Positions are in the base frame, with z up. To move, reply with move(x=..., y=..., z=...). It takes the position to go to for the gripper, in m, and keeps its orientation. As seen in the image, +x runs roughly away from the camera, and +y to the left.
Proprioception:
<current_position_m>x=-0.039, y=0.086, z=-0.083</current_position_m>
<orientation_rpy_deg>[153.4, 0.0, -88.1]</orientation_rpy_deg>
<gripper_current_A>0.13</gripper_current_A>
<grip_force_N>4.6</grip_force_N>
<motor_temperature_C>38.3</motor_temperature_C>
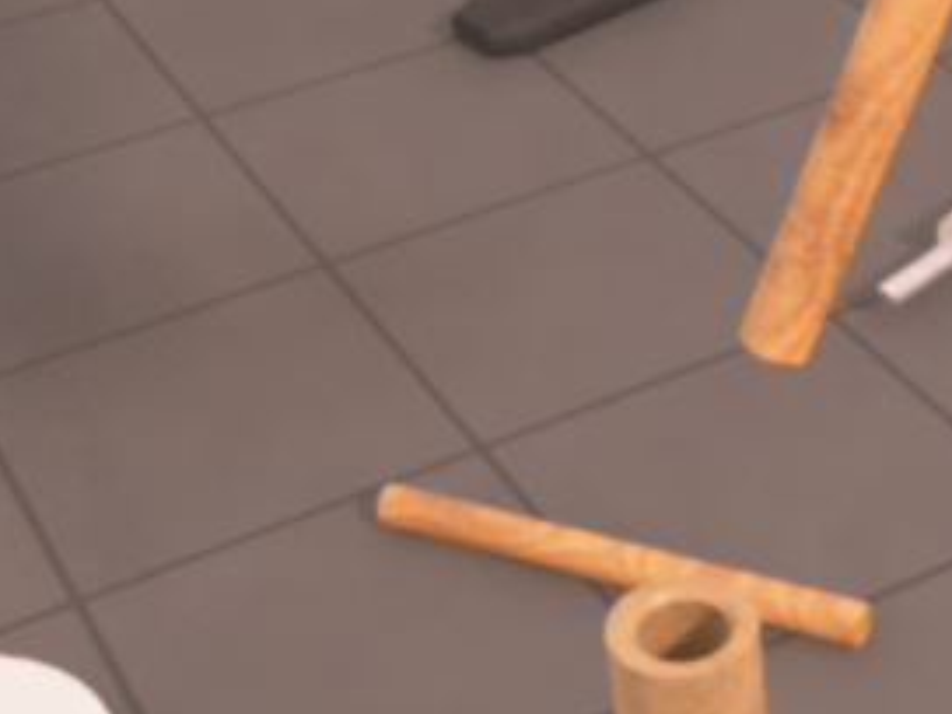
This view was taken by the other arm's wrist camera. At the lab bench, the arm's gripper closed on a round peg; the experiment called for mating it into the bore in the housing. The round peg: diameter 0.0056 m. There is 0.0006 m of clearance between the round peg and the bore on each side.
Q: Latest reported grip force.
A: 4.6 N
